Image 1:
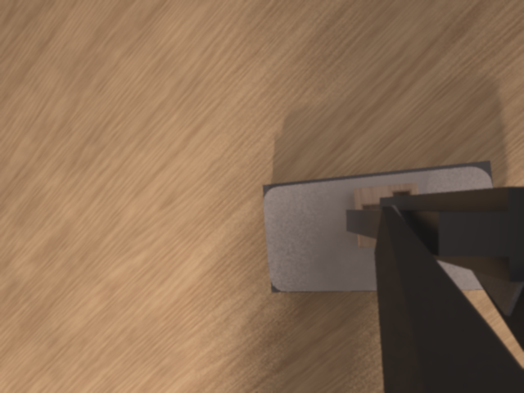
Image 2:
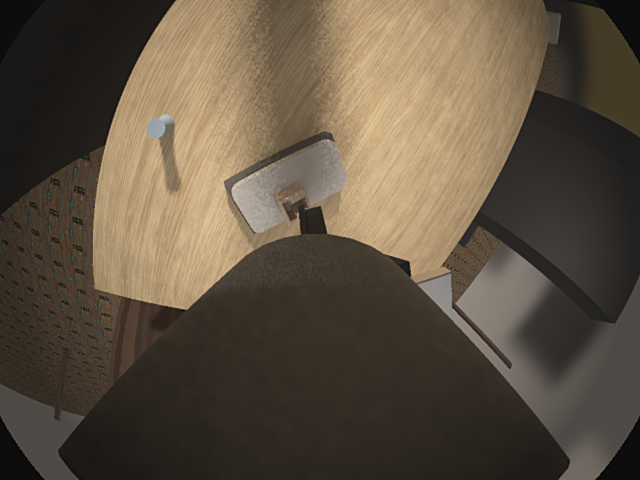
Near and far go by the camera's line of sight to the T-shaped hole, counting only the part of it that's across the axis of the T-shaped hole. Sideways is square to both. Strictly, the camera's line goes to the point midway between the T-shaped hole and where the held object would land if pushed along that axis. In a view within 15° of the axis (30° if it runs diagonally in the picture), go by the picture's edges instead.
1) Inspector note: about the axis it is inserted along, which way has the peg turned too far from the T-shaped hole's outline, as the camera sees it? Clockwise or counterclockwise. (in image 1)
clockwise

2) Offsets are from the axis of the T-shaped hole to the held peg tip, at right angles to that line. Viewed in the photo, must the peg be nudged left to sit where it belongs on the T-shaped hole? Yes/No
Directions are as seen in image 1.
No

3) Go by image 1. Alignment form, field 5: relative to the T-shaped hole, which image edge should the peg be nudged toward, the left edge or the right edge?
Right edge

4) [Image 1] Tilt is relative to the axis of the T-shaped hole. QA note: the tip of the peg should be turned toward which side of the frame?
Right

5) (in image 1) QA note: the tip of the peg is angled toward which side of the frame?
Left

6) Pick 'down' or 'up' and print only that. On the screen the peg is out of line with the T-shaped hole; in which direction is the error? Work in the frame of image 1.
down
